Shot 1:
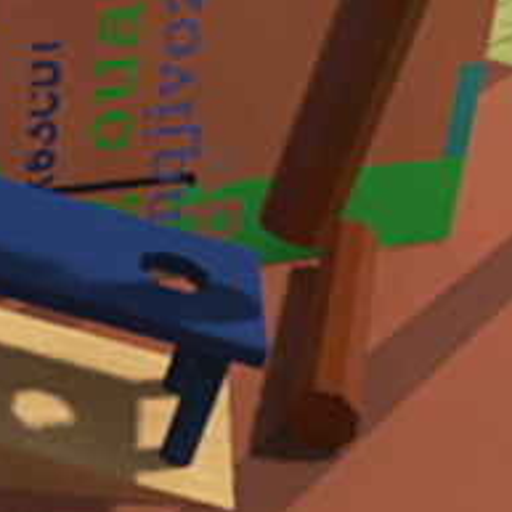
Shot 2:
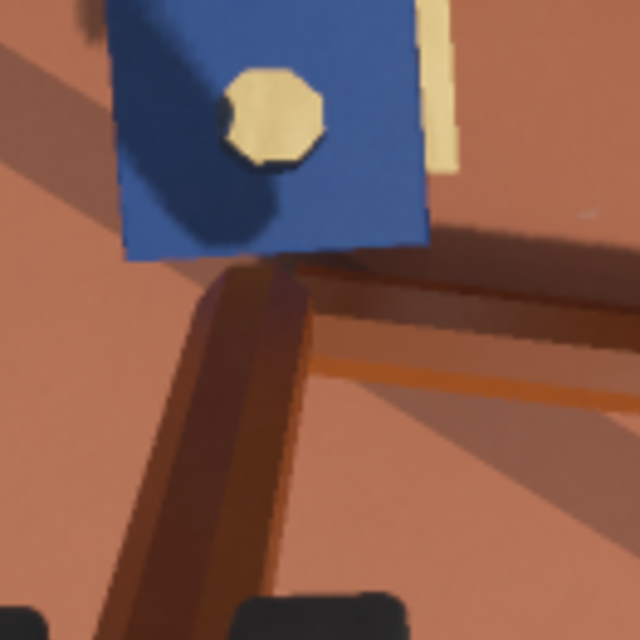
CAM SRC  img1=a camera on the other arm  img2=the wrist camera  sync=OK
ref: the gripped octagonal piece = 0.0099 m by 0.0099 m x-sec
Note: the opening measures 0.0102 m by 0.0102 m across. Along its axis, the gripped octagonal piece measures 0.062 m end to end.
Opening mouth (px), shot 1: (174, 270)
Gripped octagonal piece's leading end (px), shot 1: (293, 229)
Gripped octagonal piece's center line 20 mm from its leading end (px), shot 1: (345, 97)
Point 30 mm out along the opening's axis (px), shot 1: (243, 77)
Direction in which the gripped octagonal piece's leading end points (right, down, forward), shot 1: [-0.27, 0.87, 0.41]
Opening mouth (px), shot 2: (269, 122)
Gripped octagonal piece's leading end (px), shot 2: (255, 317)
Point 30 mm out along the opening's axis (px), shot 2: (227, 271)
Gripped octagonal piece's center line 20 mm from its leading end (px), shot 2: (225, 450)
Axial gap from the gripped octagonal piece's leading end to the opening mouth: 11 mm
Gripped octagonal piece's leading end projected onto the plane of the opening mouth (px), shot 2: (269, 257)
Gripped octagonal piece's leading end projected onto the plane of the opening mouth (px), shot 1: (265, 299)
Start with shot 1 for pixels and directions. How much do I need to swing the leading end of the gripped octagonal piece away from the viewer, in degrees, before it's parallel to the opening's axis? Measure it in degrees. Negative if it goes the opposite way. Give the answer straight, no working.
0
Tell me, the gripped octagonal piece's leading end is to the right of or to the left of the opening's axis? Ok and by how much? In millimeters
13 mm right
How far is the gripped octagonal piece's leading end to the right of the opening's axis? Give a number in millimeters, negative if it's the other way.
13
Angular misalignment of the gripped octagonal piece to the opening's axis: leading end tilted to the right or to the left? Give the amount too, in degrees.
0°
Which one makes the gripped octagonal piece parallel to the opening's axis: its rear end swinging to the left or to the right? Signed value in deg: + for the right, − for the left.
0
